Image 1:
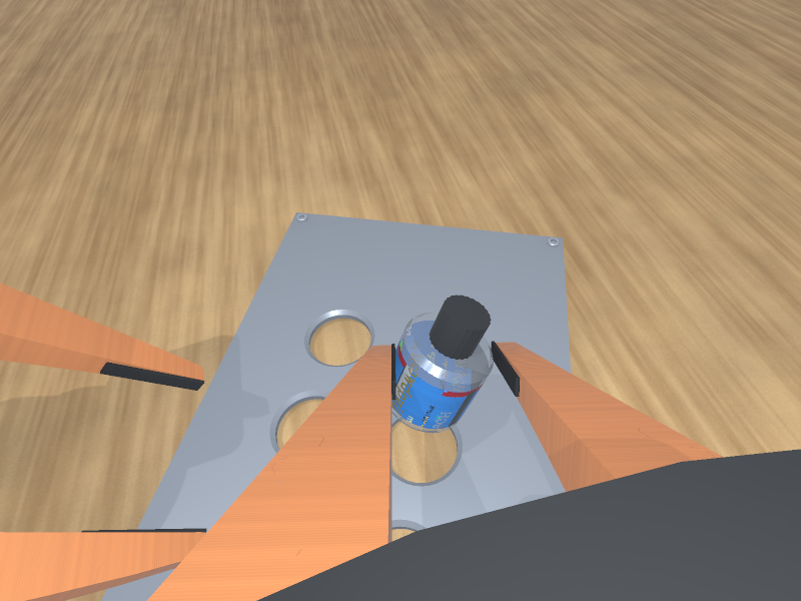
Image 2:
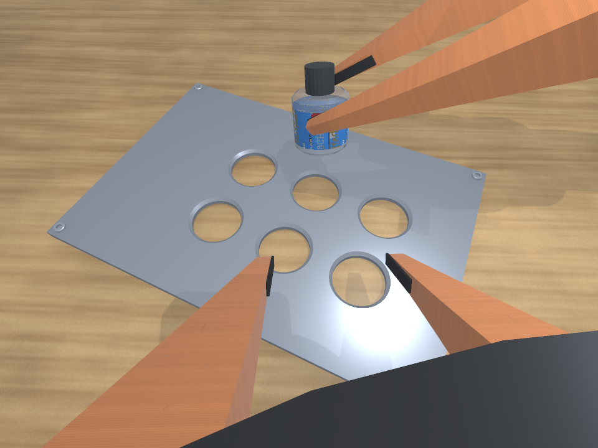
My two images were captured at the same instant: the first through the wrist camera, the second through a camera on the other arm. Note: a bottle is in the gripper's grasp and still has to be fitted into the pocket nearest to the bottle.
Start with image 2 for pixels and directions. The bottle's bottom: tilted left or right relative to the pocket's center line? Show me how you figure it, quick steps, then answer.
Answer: Bottom at x=321, y=145
30 mm back along its center line: x=319, y=87
If it were straight, that would be at x=324, y=98
The difference has a component of 5.9 px left
At about 2.13 px/mm, that's 5.9 / 2.13 = 2.8 mm
Its upper end leans asin(2.8 / 30) = 5° that way, so its bottom points right
Answer: Right
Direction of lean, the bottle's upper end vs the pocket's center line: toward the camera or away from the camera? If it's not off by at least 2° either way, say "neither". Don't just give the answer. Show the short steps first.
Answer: If it were straight, the bottle would be seen about 45° from end-on
It's seen about 65° from end-on
Its upper end leans 65 - 45 = 20° away from the camera, so its bottom points toward the camera
Answer: Away
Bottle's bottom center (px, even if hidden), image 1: x=421, y=398
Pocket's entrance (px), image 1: x=420, y=443
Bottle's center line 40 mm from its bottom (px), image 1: x=467, y=312
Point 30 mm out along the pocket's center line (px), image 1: x=420, y=407
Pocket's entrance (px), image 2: x=315, y=189
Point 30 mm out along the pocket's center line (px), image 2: x=318, y=156
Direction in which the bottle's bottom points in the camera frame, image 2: [0.06, 0.79, 0.61]
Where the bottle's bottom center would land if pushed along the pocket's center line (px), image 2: x=317, y=190
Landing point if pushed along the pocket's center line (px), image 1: x=420, y=446
